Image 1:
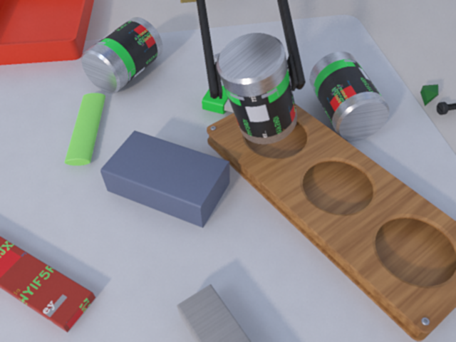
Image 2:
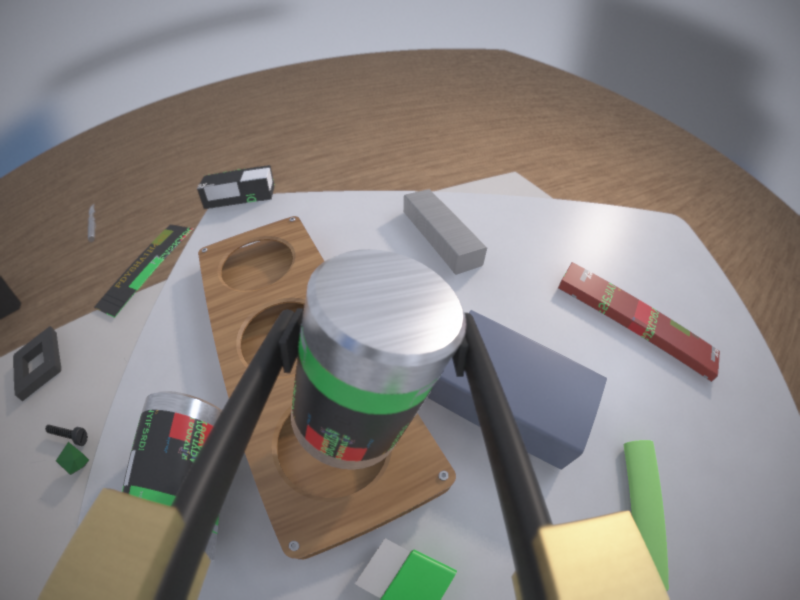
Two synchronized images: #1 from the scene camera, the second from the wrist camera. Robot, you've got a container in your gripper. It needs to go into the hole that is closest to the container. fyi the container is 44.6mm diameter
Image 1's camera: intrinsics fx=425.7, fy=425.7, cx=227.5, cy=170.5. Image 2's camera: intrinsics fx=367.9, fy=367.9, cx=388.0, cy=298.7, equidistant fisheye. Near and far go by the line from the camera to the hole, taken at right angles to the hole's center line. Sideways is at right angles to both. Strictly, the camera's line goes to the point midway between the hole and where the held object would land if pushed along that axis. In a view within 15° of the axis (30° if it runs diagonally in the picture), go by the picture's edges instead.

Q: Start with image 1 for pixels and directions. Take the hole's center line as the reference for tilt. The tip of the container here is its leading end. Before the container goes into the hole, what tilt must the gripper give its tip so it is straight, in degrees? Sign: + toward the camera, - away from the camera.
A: +11°
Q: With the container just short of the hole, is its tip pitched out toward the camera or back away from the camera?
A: Back away from the camera
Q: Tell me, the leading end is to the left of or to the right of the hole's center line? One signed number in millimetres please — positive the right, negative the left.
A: -6.8
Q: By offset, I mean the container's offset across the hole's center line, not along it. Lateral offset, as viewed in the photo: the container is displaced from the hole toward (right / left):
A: Left
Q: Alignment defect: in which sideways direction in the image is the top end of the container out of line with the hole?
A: Left
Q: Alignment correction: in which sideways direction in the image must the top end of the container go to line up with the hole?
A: Right
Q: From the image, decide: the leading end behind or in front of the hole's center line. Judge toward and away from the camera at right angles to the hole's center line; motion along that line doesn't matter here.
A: In front
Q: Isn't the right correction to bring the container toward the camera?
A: No
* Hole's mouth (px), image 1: (275, 134)
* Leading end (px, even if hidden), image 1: (268, 121)
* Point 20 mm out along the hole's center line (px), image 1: (277, 115)
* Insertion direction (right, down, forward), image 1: [0.02, 0.66, 0.75]
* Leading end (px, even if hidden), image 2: (345, 420)
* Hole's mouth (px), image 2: (330, 442)
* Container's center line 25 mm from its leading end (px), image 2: (357, 387)
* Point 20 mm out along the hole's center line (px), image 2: (324, 426)
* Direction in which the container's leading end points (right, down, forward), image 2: [-0.26, 0.72, 0.64]
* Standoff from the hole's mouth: 18.1 mm
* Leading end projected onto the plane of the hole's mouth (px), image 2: (349, 436)
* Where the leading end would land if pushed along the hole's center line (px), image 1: (267, 138)
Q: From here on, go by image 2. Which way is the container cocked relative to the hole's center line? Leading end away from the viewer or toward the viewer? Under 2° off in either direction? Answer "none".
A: none
